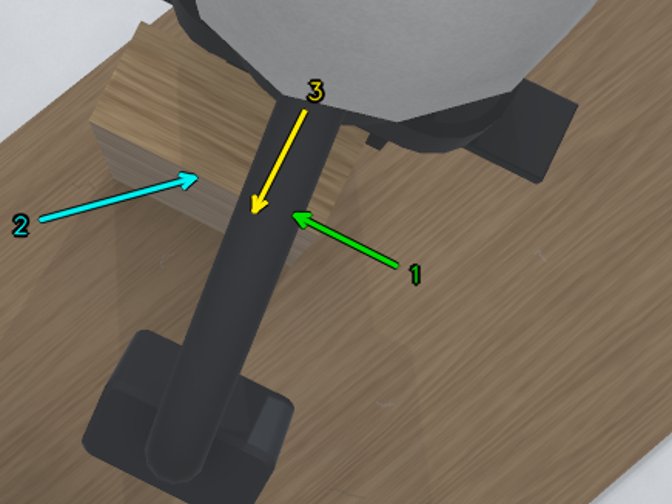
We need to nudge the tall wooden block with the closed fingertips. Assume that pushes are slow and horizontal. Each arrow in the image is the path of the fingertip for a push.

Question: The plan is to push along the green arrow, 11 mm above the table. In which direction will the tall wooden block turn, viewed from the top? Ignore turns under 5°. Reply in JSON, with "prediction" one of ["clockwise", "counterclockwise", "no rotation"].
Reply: {"prediction": "no rotation"}
